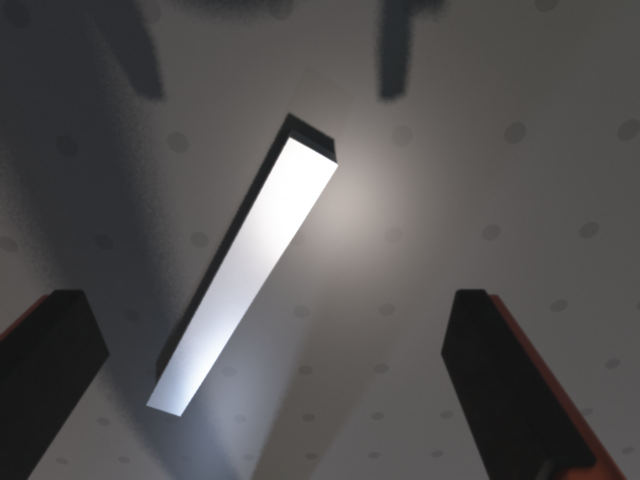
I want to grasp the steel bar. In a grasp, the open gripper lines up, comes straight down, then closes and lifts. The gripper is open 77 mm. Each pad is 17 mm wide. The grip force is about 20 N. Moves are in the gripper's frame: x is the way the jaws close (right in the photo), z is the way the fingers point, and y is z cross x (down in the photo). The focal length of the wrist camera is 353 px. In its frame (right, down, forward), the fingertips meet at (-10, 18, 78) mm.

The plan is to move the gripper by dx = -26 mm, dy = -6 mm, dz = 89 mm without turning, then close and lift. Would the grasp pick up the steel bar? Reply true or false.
false

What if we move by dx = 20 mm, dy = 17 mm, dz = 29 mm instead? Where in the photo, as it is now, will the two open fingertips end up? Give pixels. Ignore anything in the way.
(226, 299) and (470, 299)
